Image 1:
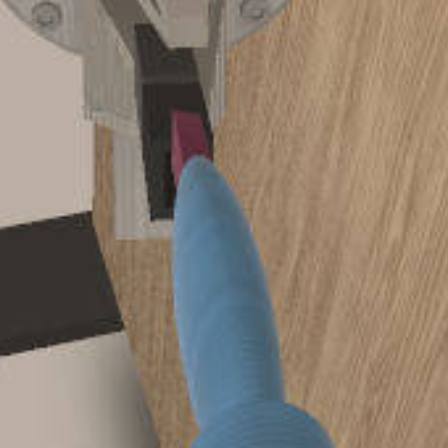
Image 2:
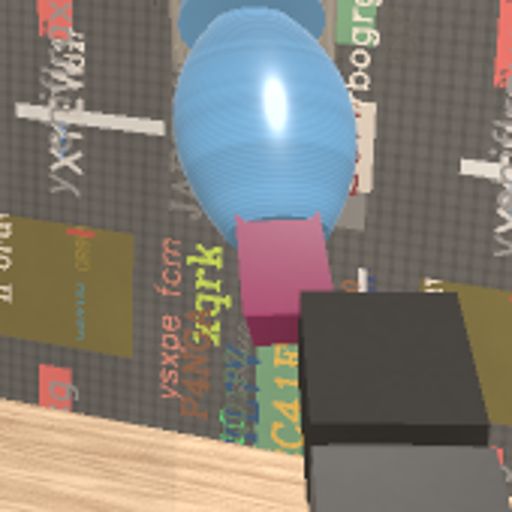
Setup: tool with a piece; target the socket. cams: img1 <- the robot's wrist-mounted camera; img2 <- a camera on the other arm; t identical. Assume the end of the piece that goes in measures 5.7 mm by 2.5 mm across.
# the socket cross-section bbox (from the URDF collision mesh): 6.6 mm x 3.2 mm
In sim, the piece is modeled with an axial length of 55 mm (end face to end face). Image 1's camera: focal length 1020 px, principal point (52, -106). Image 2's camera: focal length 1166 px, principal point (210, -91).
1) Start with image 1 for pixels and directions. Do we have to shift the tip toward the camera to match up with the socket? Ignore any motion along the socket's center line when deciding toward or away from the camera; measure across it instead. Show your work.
Image 1: tip at (185, 135), socket at (181, 179)
Image 2: tip at (290, 329), socket at (375, 330)
Let g be the gap along the axis, d the offset away from image 1's camera, and s the offset to the right in image 1
s ≈ 1.1 mm
In image 1 it looks -3.8 mm out along the axis: 0.6 g + 0.8 d - 0.01 s = -3.8
In image 2 it looks 0.6 mm out along the axis: 0.69 g - 0.24 d - 0.68 s = 0.6
Solving: g = 0.2 mm, d = -4.9 mm
Answer: No
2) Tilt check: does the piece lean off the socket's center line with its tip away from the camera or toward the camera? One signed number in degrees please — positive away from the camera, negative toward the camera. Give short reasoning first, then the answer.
If it were straight, the piece would be seen about 35° from end-on
It's seen about 32° from end-on
Its back end leans 35 - 32 = 3° toward the camera, so its tip points away from the camera
Answer: 3
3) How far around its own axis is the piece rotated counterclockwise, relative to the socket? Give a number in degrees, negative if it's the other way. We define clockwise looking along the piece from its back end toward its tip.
-1
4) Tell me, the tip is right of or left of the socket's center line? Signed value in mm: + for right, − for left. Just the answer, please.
1.1
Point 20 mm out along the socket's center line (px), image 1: (210, 342)
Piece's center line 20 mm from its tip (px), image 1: (216, 281)
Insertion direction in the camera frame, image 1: [0.01, -0.36, 0.93]
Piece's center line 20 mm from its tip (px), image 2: (266, 137)
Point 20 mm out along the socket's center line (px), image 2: (345, 137)
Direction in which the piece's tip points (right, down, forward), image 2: [0.03, 0.40, -0.91]
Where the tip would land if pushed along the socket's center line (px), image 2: (290, 333)
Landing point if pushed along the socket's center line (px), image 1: (185, 133)
